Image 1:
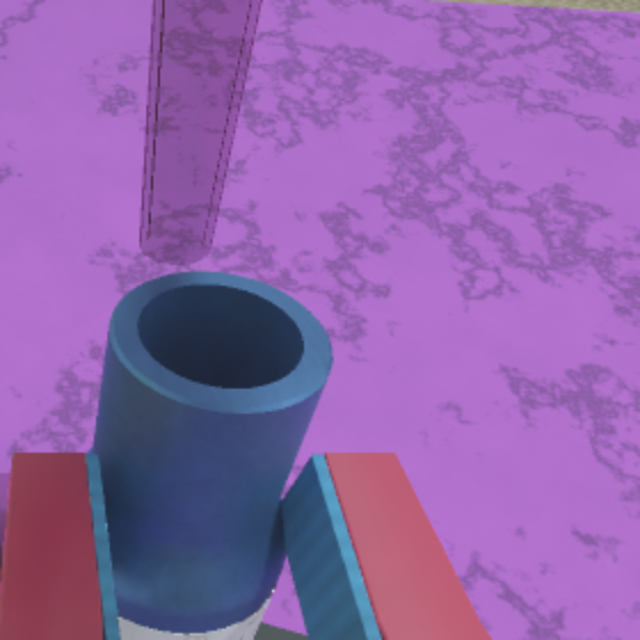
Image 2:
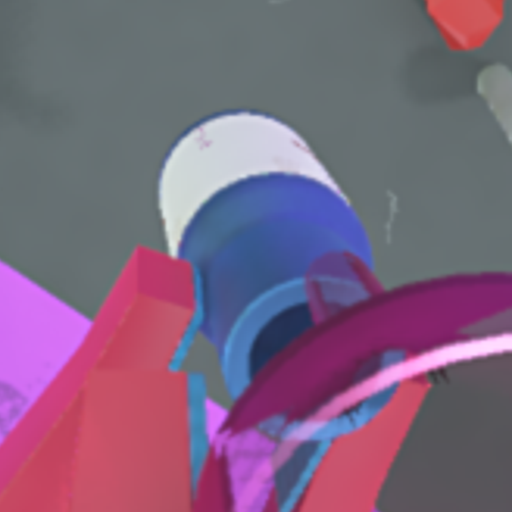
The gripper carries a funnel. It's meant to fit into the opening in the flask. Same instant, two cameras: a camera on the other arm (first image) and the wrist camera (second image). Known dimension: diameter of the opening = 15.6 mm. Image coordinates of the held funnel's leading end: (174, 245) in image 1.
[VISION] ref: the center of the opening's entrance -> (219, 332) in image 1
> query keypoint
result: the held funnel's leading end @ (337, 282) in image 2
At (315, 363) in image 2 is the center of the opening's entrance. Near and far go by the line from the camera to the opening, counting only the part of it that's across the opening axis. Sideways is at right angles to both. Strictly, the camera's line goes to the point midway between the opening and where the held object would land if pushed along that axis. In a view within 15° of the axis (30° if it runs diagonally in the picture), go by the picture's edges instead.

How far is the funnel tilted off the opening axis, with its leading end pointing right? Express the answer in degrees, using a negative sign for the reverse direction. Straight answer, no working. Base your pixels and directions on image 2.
1
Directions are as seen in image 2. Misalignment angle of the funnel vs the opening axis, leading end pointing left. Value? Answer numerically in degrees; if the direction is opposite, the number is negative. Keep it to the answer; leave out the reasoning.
-1
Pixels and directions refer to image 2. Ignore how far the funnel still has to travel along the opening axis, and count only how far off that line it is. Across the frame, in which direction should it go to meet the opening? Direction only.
left
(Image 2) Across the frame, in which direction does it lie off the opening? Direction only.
right
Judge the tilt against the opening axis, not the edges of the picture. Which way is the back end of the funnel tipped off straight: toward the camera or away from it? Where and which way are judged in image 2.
The back end is tipped toward the camera.
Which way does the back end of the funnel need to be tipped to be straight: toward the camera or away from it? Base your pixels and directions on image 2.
The back end needs to be tipped away from the camera.
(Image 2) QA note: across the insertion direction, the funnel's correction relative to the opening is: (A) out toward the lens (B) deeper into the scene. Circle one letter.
B
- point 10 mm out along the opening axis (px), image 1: (241, 245)
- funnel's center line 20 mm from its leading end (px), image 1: (200, 49)
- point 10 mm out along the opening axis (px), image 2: (333, 403)
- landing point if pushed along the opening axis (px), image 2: (332, 273)
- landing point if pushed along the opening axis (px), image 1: (170, 267)
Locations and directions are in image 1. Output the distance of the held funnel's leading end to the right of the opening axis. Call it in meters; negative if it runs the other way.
-0.0060
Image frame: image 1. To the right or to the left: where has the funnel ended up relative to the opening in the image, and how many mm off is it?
To the left, 6.0 mm
